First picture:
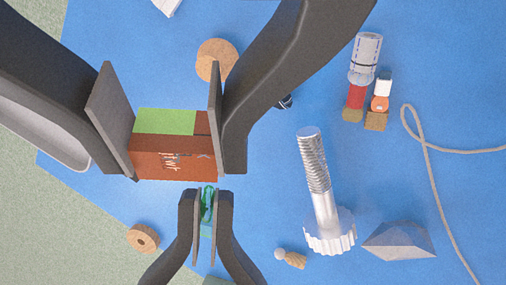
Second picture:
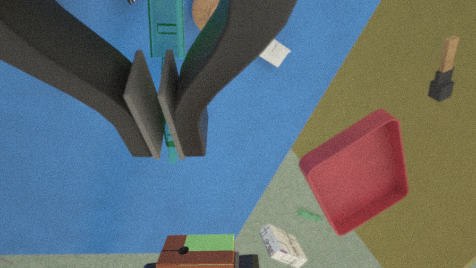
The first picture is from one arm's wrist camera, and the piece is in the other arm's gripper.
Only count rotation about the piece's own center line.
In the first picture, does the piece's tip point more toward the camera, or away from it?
Toward
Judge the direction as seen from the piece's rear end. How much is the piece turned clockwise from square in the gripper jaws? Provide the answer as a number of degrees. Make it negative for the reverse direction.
-12
